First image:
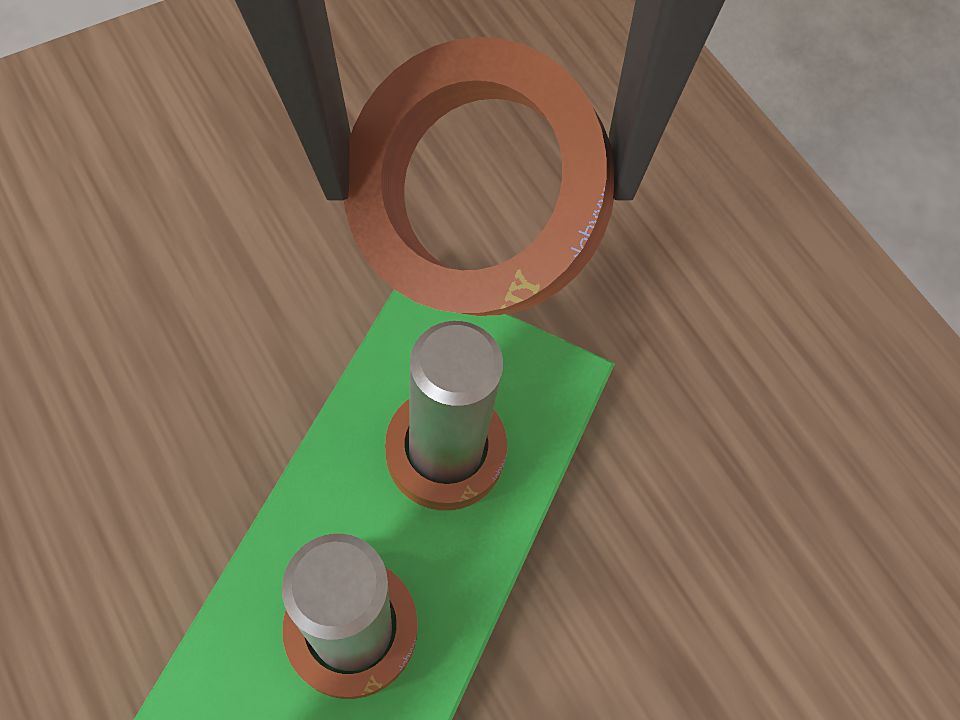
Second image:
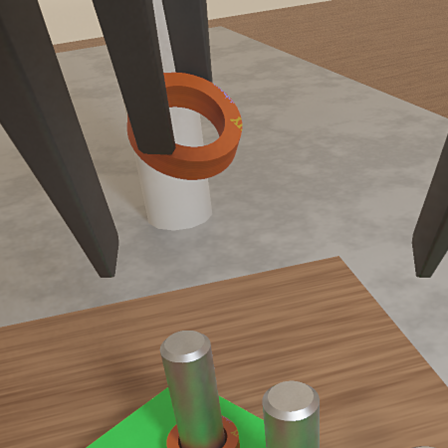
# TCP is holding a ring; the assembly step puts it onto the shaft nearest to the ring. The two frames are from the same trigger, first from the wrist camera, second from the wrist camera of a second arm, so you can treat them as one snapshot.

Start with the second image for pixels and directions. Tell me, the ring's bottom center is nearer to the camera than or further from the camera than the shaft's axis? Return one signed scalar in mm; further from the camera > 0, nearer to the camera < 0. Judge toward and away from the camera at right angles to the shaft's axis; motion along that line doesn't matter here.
-5.0
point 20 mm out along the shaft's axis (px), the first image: [462, 312]
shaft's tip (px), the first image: [457, 358]
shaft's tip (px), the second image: [184, 342]
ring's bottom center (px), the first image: [487, 187]
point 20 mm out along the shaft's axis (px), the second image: [175, 297]
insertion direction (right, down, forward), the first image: [-0.07, 0.41, 0.91]
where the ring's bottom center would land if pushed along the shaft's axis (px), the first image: [455, 412]
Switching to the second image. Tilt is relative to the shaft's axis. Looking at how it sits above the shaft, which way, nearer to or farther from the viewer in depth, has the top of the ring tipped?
Toward the viewer
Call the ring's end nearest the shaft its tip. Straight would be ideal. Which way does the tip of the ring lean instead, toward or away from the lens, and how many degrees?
Away from the lens, 29.3°
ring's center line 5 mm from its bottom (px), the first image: [475, 179]
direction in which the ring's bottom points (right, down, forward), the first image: [0.28, 0.00, 0.96]
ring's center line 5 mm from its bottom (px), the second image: [185, 122]
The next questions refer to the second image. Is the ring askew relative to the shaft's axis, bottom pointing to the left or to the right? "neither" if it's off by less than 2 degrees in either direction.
left
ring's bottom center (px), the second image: [183, 136]
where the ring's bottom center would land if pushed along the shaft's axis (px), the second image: [214, 345]
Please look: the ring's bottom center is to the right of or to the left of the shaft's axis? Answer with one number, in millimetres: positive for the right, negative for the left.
10.5
